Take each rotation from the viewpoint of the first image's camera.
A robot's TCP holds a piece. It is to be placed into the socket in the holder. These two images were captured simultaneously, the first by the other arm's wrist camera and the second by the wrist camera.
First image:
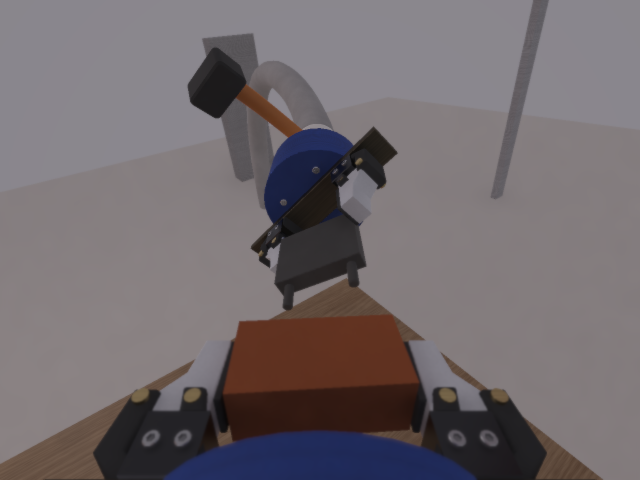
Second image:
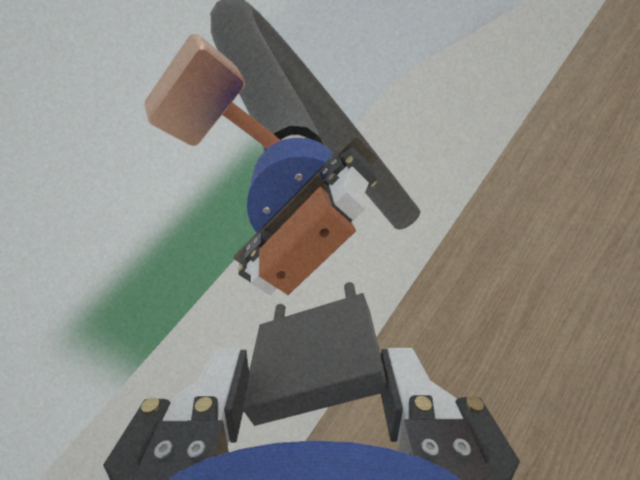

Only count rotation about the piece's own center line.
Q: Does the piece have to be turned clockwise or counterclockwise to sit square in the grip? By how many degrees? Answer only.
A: 21 degrees counterclockwise
